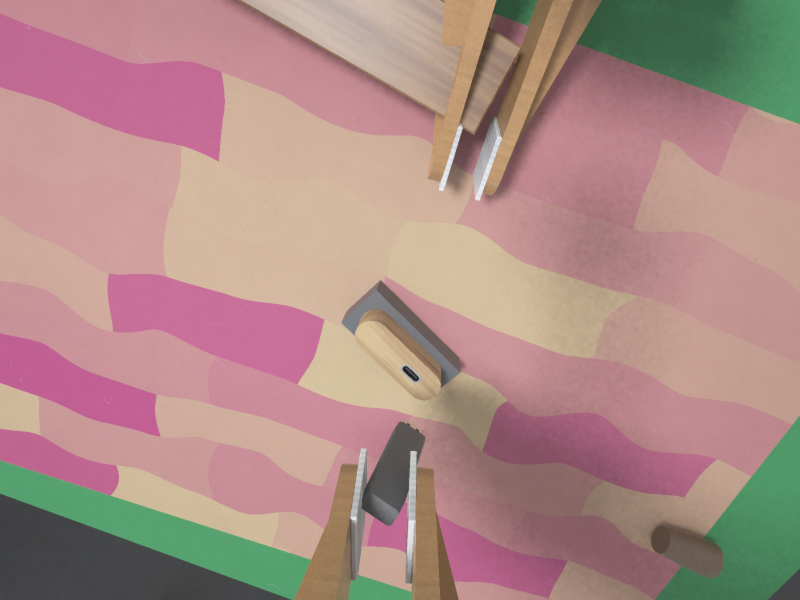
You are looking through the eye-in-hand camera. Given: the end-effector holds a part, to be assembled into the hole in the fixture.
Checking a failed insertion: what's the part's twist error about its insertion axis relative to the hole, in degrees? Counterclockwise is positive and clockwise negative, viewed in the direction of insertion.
17°
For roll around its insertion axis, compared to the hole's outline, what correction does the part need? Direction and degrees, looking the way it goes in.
Clockwise 17°
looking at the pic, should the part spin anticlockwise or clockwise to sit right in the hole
clockwise
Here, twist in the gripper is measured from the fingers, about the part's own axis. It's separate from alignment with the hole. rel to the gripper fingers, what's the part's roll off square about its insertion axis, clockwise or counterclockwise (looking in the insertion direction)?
clockwise
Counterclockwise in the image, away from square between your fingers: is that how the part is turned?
No
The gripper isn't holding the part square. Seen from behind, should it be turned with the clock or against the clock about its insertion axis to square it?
It should be turned against the clock.
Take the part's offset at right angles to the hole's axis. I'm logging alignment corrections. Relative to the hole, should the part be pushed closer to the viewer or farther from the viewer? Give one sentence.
It should be pushed closer to the viewer.
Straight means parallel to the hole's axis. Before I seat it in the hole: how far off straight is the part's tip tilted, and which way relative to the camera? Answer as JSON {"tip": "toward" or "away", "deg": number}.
{"tip": "away", "deg": 9}
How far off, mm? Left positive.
-3 mm
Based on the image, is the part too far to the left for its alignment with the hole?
No
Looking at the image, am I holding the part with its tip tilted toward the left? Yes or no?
No
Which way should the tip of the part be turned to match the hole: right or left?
Left
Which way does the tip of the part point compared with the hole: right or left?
Right
